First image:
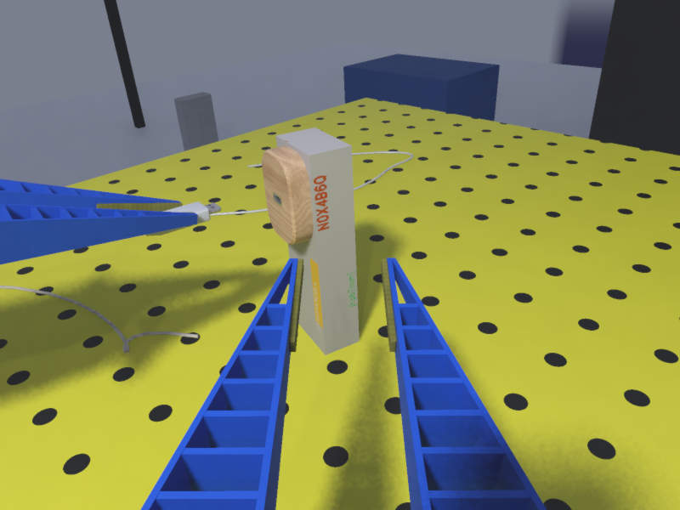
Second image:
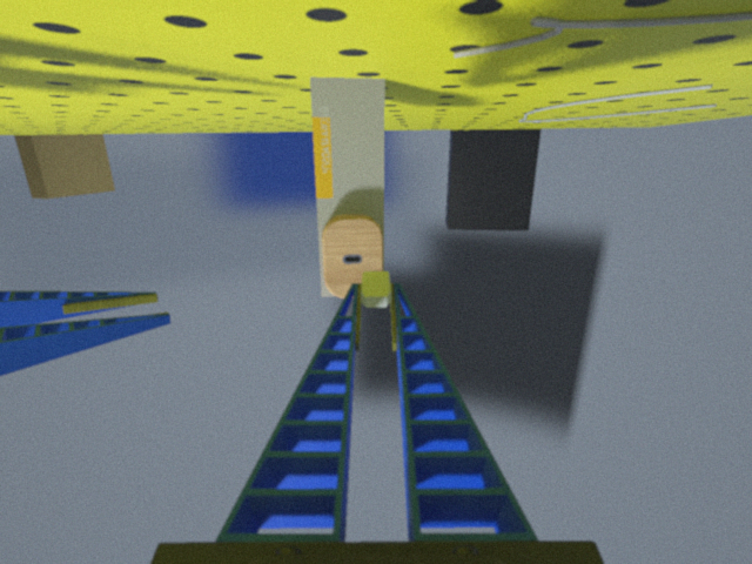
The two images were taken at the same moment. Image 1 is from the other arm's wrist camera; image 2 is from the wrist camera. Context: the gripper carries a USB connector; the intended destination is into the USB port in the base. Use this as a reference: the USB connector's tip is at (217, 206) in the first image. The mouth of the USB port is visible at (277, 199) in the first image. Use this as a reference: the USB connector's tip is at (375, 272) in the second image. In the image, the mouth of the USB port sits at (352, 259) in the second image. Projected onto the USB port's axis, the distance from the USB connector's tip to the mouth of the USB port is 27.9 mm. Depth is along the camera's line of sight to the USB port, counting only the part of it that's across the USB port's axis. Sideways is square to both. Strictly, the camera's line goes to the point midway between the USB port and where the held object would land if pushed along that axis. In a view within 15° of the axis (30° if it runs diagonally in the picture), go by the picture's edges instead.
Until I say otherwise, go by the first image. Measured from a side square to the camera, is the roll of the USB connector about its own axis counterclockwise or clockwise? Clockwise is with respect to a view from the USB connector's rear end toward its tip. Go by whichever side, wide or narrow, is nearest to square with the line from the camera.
Clockwise
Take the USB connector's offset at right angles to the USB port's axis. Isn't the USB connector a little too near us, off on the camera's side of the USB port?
No
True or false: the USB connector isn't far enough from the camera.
False
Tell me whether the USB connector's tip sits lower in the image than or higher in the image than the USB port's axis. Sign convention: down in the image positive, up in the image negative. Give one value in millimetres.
-3.7
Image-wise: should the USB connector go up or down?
Down
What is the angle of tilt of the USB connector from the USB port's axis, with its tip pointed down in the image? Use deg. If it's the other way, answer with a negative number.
-2
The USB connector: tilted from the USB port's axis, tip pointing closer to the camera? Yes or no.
No
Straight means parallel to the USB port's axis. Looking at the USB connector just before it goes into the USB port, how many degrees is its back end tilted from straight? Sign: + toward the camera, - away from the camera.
+8°
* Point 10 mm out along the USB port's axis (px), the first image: (258, 204)
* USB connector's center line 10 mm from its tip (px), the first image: (198, 212)
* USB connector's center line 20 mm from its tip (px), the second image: (376, 287)
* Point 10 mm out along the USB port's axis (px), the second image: (354, 264)
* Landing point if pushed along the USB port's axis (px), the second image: (369, 258)
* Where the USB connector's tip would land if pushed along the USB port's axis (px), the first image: (270, 193)
